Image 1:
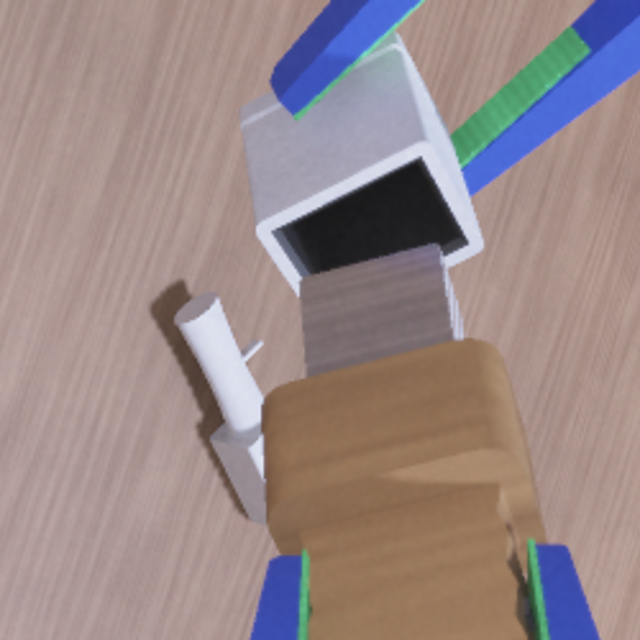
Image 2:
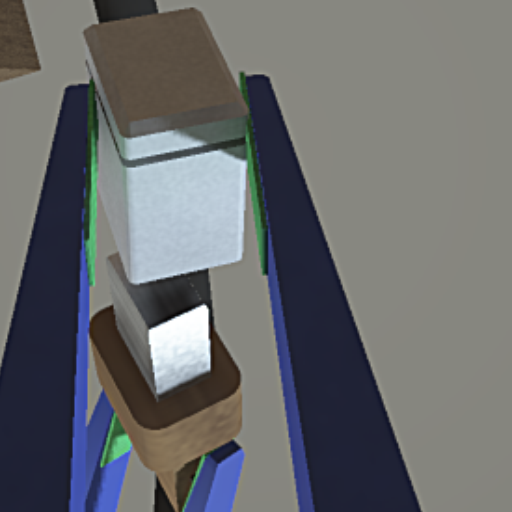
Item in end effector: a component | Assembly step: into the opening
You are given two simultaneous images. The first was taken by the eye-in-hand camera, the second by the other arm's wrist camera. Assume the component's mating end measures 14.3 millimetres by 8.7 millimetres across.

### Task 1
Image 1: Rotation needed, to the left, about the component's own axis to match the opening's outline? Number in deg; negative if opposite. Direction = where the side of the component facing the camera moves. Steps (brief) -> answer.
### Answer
Across its leading end, its midline runs from (315, 308) to (445, 275)
Matched to the opening, that would run from (320, 317) to (441, 266)
So it's rolled about 10° to the right
Final answer: +10
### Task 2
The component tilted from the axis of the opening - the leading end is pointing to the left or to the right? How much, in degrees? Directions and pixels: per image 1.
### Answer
4 degrees right
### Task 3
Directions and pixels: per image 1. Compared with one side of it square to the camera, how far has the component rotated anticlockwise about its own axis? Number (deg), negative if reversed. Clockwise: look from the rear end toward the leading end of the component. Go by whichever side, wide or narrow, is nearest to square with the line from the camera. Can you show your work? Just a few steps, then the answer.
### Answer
Across its leading end, its midline runs from (315, 308) to (445, 275)
Square to the camera, that would run from (312, 299) to (447, 284)
So it's rolled about 10° anticlockwise
Final answer: +10
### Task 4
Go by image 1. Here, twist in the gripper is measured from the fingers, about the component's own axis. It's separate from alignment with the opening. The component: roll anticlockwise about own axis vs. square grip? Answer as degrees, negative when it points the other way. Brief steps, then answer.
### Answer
Across its leading end, its midline runs from (315, 308) to (445, 275)
Square in the fingers, that would run from (312, 297) to (447, 287)
So it's rolled about 13° anticlockwise
Final answer: +13
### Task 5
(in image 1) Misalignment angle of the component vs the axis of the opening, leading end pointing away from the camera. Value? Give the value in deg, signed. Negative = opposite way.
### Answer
-5
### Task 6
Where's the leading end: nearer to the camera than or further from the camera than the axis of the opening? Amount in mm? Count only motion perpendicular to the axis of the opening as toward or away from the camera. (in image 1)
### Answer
1.7 mm nearer
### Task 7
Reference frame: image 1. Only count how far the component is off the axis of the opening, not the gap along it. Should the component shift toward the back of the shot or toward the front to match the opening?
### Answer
Toward the back
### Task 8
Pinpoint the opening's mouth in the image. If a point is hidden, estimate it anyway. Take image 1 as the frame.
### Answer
(372, 237)
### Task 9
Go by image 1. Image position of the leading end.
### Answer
(380, 292)
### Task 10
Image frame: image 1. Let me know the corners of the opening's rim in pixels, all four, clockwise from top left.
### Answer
(281, 233), (417, 165), (460, 241), (328, 306)
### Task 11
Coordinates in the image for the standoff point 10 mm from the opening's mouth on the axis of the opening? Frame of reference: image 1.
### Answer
(384, 291)
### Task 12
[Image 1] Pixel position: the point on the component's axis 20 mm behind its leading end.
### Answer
(397, 432)
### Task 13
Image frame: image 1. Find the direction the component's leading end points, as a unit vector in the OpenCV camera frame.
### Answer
[-0.14, -0.78, 0.61]
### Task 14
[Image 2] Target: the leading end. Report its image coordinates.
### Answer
(155, 280)
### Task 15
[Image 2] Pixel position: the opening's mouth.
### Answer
(166, 215)
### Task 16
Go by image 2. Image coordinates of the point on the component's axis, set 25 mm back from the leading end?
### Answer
(165, 371)
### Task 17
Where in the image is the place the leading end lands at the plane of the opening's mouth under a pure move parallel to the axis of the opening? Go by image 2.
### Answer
(153, 218)
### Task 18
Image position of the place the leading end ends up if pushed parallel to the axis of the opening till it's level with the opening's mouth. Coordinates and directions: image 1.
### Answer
(364, 224)
